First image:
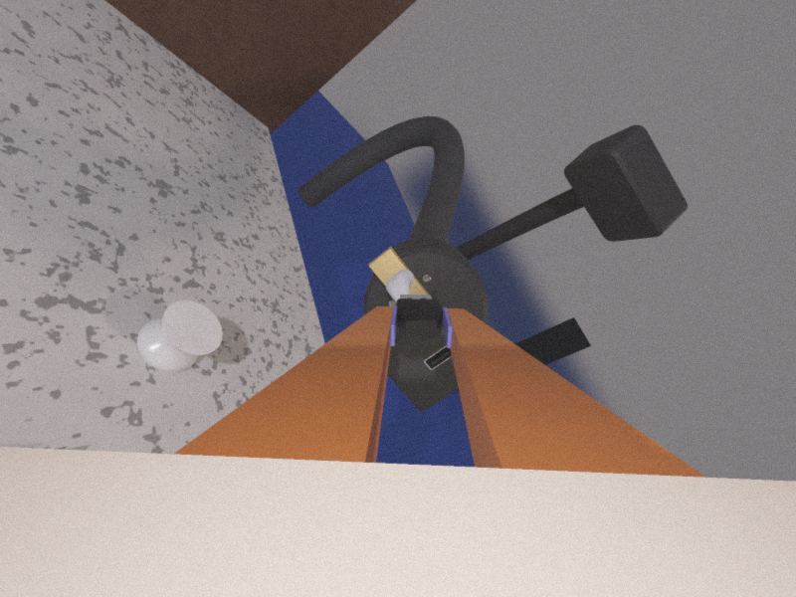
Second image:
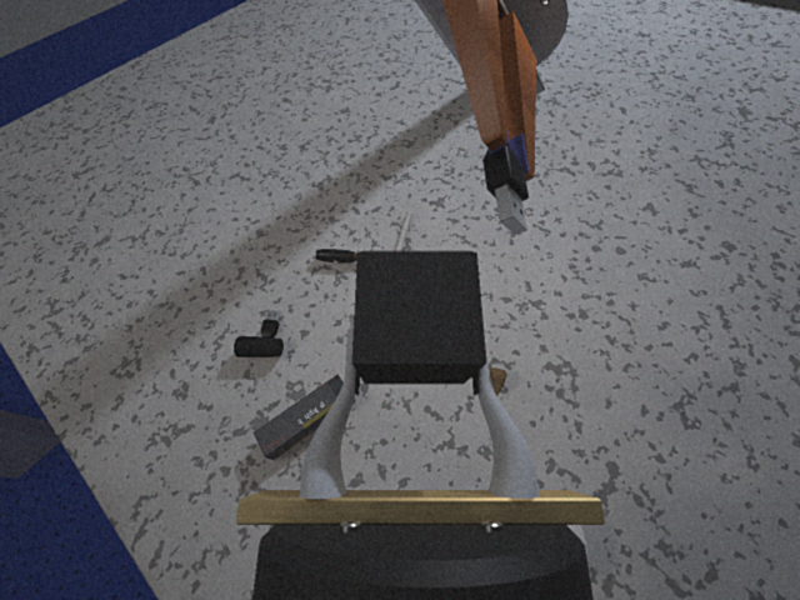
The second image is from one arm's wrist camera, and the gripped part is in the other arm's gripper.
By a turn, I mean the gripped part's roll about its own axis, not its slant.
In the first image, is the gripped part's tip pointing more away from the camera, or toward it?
Away
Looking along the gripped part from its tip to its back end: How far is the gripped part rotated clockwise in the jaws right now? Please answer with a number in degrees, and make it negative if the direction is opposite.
0
